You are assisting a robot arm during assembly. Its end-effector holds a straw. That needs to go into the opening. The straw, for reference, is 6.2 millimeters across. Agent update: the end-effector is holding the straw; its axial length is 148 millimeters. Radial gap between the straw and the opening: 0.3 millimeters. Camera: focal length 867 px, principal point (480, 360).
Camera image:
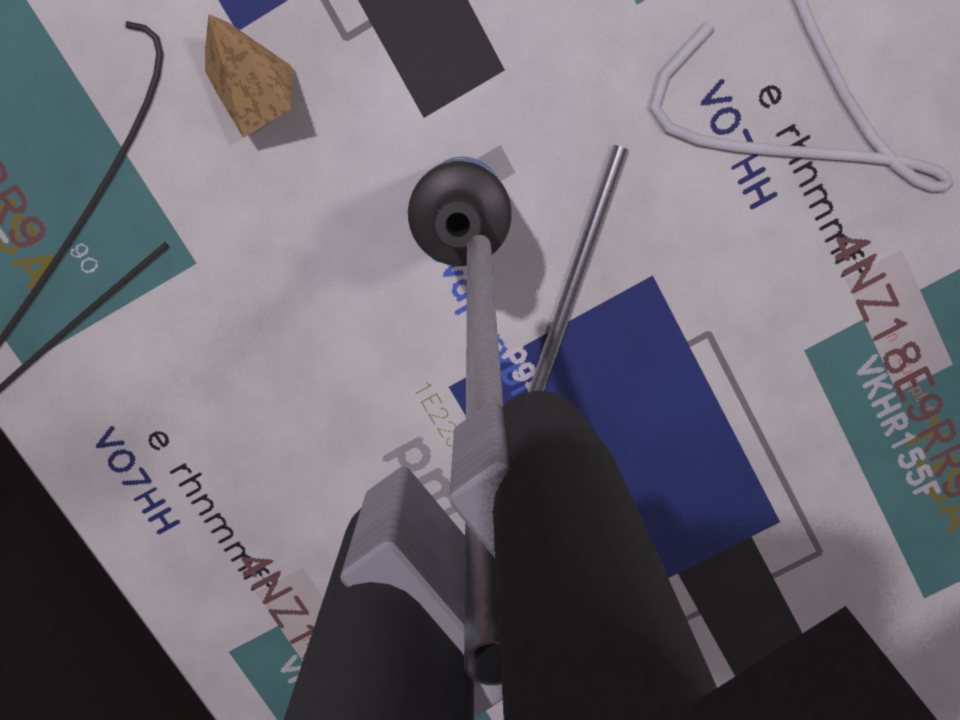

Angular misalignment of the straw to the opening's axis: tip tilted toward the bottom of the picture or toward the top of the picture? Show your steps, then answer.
Tip at (478, 246)
50 mm back along its center line: (481, 318)
If it were straight, that would be at (480, 274)
The difference has a component of 43.9 px toward the bottom of the picture
At about 4.78 px/mm, that's 43.9 / 4.78 = 9.2 mm
Its back end leans asin(9.2 / 50) = 11° that way, so its tip points toward the top of the picture
=> up
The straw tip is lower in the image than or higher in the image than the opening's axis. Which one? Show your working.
Tip at (478, 246), opening at (457, 224)
Gap along the axis ≈ 15.1 mm
Pushed straight in, it lands at (478, 240)
Its miss has a component of 15.3 px toward the bottom of the picture
Scale that way ≈ 3.63 px/mm
Offset = 15.3 / 3.63 = 4.2 mm
=> lower
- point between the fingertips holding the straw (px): (481, 510)
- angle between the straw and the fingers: 11°
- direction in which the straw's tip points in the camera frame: [-0.01, -0.42, 0.91]
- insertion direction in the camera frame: [-0.01, -0.24, 0.97]
